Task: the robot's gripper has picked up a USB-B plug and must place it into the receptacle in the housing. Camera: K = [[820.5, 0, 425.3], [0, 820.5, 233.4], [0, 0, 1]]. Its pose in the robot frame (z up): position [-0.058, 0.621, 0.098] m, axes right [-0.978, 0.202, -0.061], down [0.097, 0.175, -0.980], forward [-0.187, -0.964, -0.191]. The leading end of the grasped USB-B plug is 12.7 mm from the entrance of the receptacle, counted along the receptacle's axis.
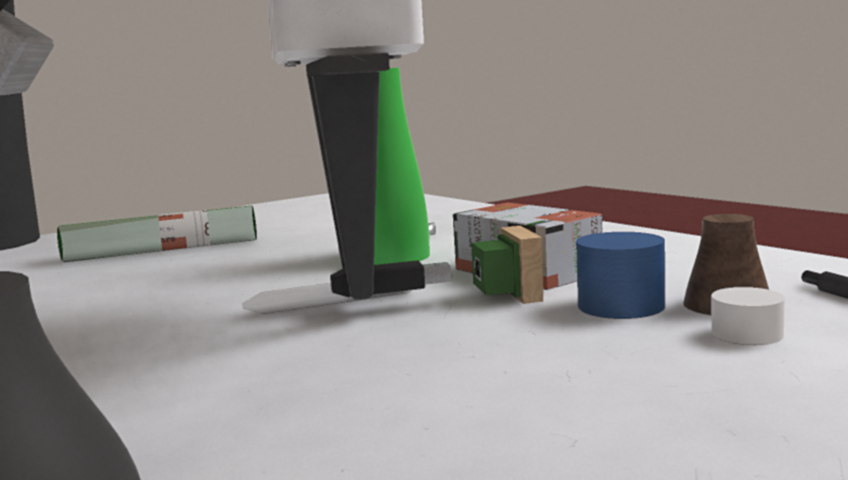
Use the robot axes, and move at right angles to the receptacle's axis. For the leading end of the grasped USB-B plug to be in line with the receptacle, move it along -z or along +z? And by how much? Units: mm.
0.1 mm -z
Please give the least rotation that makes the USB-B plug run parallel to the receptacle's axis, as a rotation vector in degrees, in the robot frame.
[0, 0, 0]
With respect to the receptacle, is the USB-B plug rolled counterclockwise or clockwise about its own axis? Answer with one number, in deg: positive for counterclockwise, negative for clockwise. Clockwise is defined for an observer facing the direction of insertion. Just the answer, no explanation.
0
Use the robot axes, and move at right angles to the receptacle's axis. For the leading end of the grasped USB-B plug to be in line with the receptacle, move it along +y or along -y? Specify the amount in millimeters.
0.1 mm +y
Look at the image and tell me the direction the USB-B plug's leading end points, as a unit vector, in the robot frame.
[-1.00, 0.00, 0.00]
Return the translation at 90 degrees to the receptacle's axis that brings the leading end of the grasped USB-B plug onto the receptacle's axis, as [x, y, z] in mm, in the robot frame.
[0.0, 0.1, -0.1]
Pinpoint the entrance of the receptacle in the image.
[477, 268]
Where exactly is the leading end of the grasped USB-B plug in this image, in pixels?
[449, 271]
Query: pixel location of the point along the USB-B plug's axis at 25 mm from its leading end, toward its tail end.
[392, 277]
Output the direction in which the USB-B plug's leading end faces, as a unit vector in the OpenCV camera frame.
[0.98, -0.10, 0.19]
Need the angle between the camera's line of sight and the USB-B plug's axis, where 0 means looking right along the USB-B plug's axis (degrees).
78
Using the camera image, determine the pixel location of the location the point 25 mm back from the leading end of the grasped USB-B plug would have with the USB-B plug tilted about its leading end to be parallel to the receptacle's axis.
[392, 277]
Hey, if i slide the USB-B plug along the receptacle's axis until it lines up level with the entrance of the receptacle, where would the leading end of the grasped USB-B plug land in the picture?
[477, 268]
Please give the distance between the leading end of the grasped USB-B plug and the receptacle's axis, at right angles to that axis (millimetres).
0.1
